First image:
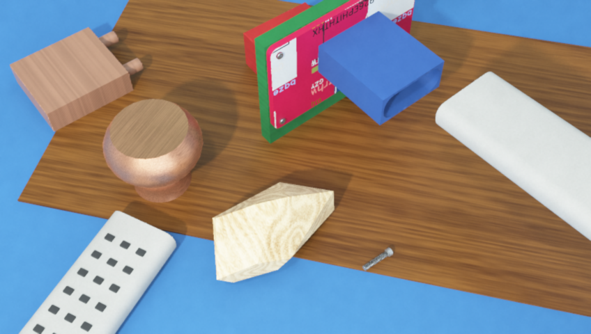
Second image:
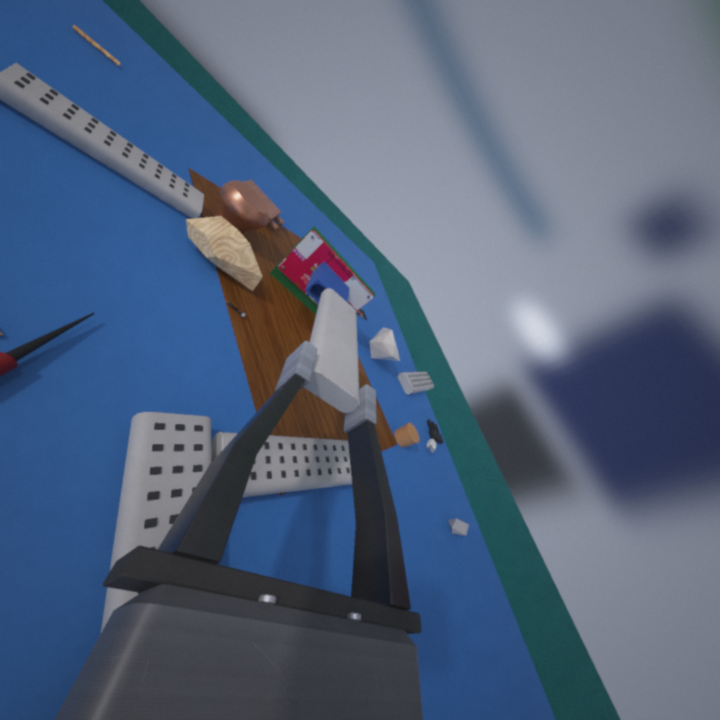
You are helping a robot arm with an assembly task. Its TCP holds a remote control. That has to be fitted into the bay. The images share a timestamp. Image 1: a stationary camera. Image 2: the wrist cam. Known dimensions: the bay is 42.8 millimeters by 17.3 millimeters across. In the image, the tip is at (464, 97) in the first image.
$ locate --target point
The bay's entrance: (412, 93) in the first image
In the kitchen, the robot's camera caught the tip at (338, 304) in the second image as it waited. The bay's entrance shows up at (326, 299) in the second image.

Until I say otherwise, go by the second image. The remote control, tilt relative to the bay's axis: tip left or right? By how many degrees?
left, 2 degrees
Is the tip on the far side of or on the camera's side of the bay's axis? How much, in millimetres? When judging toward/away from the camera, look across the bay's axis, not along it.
camera's side, 14.5 mm
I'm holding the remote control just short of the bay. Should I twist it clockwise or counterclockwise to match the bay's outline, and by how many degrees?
Clockwise, 4 degrees.
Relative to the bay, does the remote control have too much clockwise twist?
No.
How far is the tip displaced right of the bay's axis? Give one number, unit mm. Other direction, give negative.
14.2
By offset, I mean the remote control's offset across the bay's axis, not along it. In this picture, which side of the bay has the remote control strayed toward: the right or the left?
It has strayed toward the right.
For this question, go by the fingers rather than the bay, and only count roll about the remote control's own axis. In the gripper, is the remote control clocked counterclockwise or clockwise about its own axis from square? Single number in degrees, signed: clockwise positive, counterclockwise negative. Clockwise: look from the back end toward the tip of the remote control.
1
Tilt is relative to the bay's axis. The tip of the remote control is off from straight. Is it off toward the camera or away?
away
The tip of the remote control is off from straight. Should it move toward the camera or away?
toward
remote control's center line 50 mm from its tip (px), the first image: (540, 152)
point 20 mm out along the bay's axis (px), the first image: (438, 114)
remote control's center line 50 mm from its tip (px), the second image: (336, 328)
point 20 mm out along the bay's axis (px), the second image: (323, 308)
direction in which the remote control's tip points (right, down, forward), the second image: [-0.03, -0.57, 0.82]
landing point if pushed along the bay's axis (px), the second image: (341, 291)
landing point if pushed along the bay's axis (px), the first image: (421, 64)
